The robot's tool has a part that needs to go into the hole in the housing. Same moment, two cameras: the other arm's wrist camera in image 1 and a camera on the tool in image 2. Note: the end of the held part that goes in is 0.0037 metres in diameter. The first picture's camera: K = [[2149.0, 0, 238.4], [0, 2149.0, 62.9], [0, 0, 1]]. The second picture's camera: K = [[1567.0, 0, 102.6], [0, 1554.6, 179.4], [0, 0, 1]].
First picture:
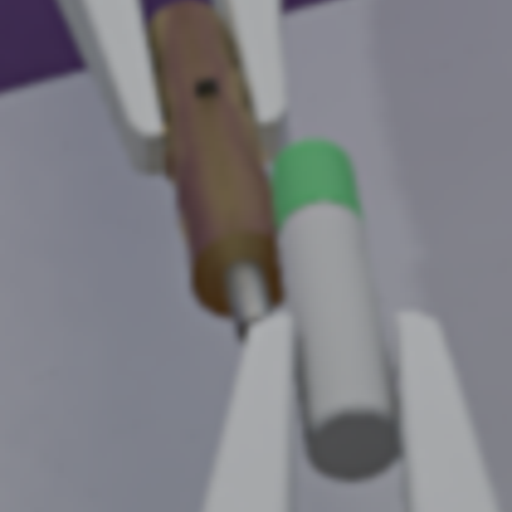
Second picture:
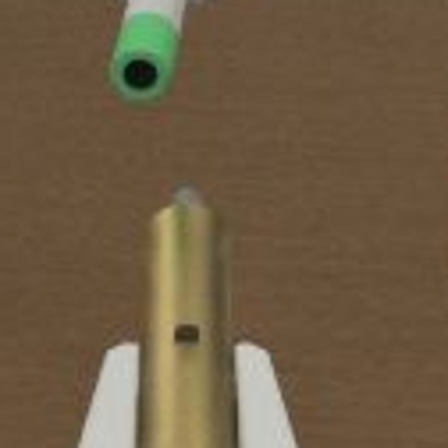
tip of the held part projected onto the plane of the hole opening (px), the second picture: (187, 199)
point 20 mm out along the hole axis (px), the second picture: (120, 156)
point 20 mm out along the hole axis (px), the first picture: (294, 60)
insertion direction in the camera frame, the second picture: [0.12, -0.50, 0.86]
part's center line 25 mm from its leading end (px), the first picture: (222, 187)
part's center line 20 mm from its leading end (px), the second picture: (187, 292)
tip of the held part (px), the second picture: (186, 201)
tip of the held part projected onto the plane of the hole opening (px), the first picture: (257, 335)
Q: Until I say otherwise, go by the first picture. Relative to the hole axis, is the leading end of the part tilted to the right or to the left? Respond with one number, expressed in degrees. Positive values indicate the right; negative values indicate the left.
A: 4.5
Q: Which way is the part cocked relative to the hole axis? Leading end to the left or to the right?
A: right
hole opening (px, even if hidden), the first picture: (311, 172)
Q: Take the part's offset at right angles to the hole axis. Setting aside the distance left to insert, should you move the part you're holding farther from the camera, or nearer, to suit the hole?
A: Nearer
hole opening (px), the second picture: (139, 74)
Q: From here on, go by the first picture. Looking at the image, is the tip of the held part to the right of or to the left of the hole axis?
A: left
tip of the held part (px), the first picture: (257, 333)
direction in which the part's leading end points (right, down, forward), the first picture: [0.13, 0.48, -0.87]
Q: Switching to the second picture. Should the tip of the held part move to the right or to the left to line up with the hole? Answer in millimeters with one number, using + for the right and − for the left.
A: -8
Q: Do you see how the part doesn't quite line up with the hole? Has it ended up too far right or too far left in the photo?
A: It's ended up too far right.
